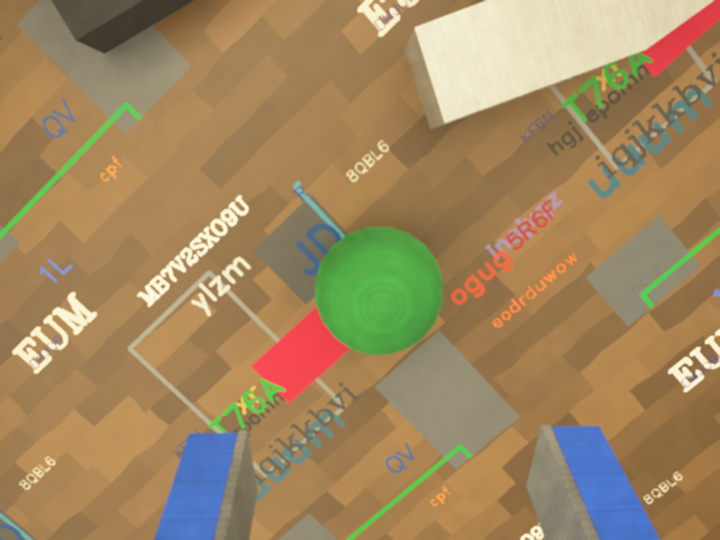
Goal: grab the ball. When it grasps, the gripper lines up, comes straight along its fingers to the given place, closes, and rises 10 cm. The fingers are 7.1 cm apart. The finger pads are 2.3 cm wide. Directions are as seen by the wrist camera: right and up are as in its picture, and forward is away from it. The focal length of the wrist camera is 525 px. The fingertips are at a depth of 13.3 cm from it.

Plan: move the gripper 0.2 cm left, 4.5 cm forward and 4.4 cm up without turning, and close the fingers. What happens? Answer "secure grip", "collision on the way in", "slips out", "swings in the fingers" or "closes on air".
secure grip

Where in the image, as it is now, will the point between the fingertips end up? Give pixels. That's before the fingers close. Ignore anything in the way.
(378, 281)

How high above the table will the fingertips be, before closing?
1.7 cm

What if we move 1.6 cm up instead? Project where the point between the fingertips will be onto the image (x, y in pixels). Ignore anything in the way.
(393, 397)

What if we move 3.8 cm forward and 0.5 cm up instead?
(386, 401)

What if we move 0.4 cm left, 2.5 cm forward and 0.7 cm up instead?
(375, 404)

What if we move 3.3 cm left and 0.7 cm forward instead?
(268, 448)

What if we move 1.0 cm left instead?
(353, 458)

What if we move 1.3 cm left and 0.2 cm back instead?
(340, 461)

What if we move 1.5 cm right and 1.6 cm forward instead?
(442, 437)
